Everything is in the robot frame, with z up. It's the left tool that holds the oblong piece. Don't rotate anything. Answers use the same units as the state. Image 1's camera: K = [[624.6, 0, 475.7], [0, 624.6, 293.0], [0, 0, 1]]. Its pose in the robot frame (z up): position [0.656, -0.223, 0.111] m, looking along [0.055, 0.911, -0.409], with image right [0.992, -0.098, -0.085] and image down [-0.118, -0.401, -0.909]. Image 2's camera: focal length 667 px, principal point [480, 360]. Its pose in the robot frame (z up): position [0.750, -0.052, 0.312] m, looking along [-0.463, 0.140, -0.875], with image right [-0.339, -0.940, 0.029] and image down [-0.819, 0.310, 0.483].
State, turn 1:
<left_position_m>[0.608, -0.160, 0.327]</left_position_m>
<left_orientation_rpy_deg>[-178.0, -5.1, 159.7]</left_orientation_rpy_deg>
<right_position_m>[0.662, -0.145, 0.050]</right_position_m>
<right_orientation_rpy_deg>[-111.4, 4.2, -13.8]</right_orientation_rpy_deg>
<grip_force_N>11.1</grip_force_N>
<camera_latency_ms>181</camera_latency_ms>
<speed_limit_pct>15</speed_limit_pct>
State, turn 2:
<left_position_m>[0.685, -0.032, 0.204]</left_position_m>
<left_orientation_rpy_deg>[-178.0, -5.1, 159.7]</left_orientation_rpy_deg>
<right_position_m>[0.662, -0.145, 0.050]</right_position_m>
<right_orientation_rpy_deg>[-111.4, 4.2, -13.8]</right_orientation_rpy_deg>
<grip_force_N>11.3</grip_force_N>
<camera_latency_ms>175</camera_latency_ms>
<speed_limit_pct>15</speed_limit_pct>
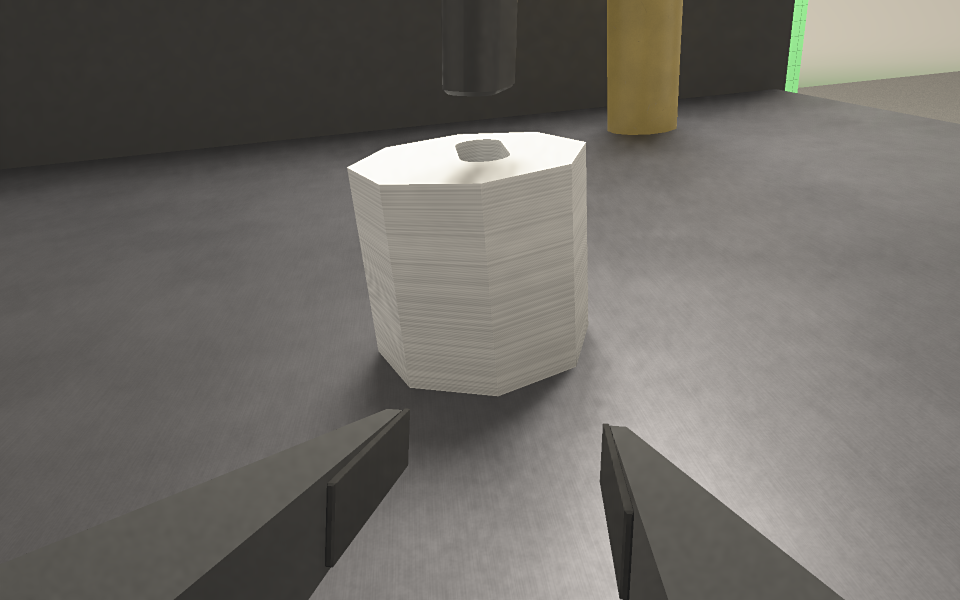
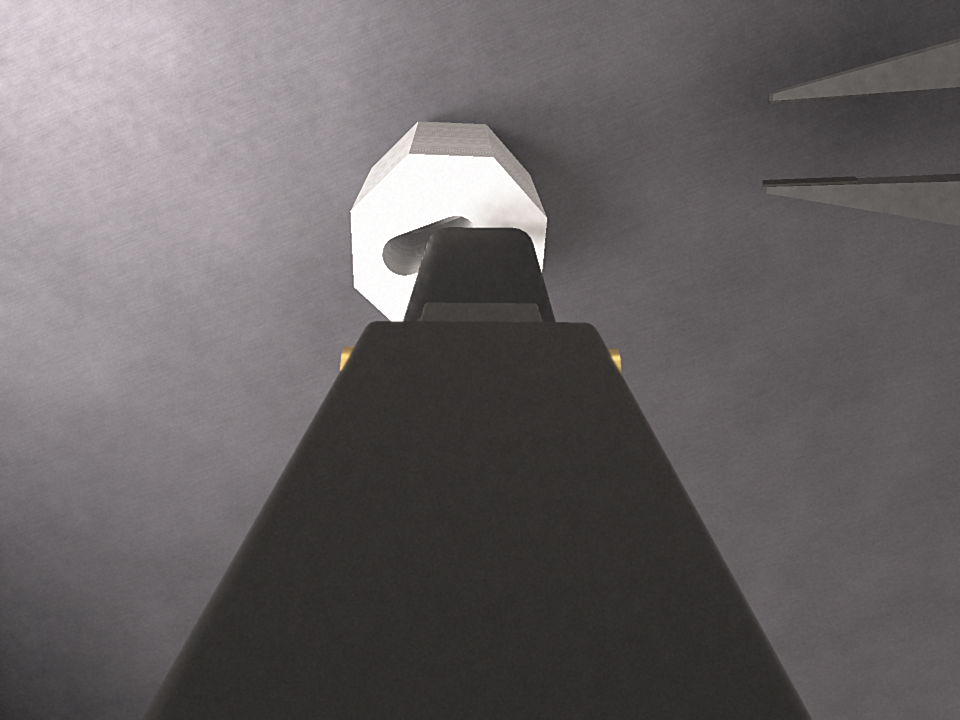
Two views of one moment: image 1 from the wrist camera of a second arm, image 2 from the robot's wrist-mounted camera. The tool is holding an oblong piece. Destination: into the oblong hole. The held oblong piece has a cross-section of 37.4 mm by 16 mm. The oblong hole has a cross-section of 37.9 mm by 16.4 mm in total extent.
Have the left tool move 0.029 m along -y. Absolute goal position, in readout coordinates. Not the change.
[0.685, -0.061, 0.204]
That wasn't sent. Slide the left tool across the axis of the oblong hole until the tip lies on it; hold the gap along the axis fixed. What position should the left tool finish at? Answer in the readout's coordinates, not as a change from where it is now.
[0.686, -0.012, 0.204]
